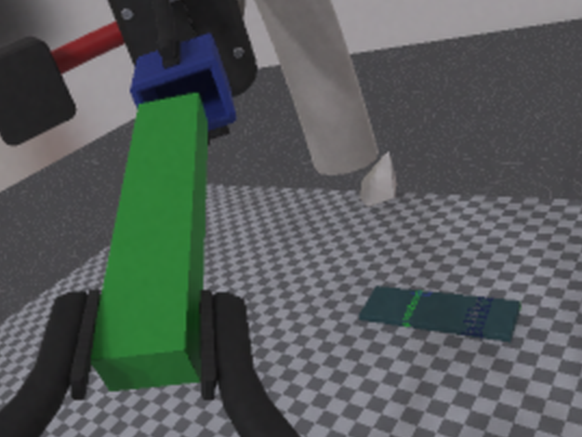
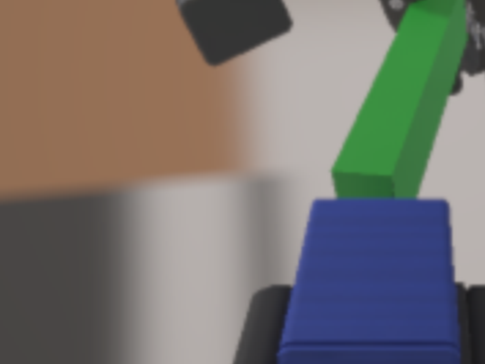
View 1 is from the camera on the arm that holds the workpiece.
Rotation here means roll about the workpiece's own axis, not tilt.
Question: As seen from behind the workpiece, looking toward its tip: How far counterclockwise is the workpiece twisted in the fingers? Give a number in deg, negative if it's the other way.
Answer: 16
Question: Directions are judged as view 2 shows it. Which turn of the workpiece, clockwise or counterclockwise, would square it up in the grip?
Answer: Counterclockwise
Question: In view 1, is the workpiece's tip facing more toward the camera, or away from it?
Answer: Away
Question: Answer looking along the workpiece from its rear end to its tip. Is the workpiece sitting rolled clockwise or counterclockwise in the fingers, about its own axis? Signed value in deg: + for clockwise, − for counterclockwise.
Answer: -16
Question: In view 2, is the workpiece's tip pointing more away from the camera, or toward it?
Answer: Toward
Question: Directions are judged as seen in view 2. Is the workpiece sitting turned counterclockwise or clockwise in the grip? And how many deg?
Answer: Clockwise, 16°
